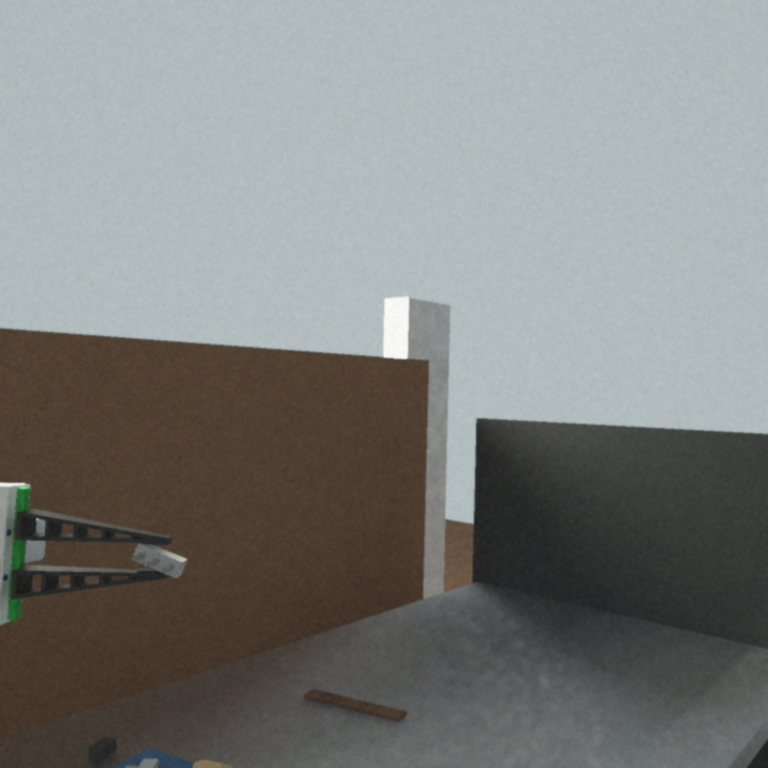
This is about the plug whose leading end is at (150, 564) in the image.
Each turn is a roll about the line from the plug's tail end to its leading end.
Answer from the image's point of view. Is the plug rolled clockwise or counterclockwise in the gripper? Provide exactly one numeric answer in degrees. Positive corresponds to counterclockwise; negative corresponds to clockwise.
-20
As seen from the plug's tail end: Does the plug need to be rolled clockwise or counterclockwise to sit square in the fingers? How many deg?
20 degrees clockwise
